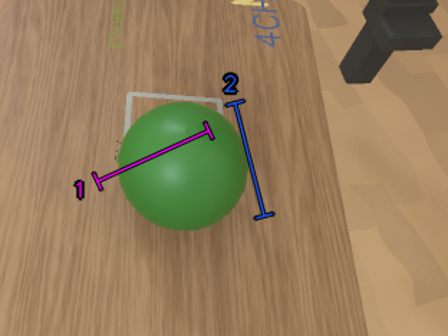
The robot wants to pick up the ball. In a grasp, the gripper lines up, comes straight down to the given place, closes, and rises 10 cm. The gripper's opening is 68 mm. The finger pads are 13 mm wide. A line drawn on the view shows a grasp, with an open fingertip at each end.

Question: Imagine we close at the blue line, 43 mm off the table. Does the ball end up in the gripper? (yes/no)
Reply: no
